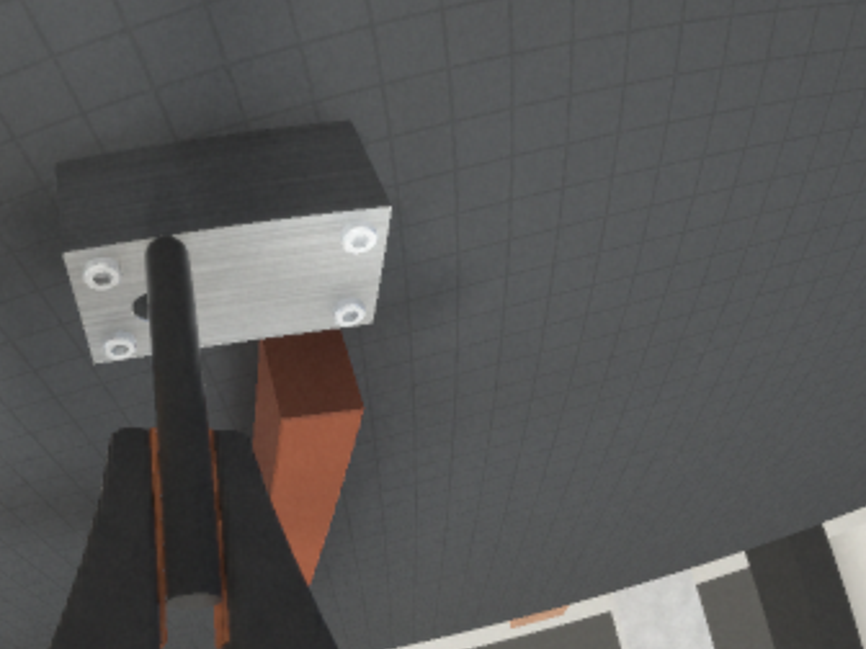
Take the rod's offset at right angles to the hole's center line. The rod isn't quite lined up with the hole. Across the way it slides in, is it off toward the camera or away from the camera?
toward

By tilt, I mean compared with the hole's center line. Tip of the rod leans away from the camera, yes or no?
No

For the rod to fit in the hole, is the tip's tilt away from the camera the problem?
No

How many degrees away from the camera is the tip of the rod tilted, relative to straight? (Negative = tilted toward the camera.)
-3°

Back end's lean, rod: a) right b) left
b

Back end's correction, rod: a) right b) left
a

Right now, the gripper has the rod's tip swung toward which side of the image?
Right

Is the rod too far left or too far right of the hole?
right

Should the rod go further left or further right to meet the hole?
left

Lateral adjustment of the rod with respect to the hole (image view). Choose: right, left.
Left
